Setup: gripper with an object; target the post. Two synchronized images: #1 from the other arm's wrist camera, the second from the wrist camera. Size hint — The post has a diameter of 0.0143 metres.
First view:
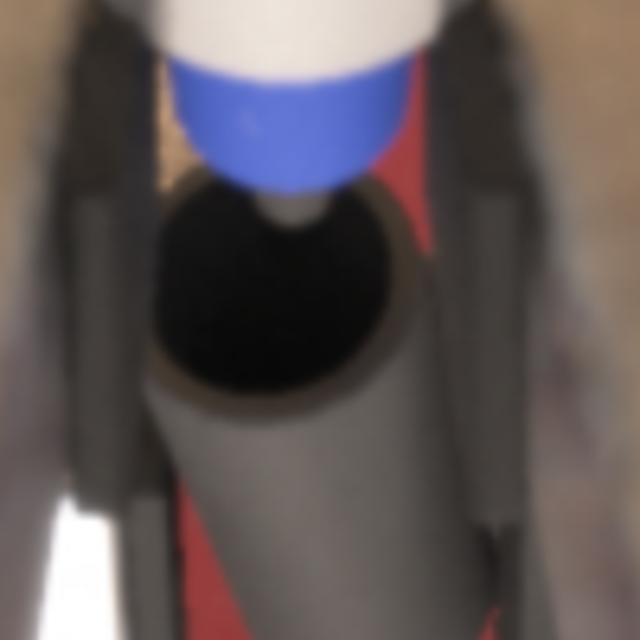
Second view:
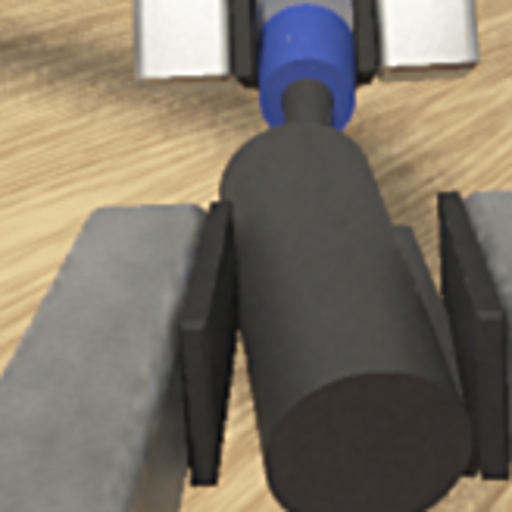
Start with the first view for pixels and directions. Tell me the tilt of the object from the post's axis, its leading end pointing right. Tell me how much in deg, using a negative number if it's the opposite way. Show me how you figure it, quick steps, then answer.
Leading end at (266, 276)
30 mm back along its center line: (342, 502)
If it were straight, that would be at (274, 508)
The difference has a component of 67.8 px right
At about 14.86 px/mm, that's 67.8 / 14.86 = 4.6 mm
Its back end leans asin(4.6 / 30) = 9° that way, so its leading end points left
=> -9

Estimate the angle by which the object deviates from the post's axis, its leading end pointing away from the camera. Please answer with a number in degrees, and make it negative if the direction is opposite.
0
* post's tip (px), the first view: (292, 189)
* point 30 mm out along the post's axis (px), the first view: (297, 442)
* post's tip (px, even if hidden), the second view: (308, 142)
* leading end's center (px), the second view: (295, 189)
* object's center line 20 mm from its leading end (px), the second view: (325, 297)
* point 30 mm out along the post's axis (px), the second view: (311, 297)
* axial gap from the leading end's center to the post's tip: 9.8 mm
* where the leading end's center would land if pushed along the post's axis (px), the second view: (295, 144)
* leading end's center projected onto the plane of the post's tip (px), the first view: (263, 185)

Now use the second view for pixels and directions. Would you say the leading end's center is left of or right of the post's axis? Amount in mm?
1.6 mm left

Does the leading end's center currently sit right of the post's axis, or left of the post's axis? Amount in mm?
1.6 mm left
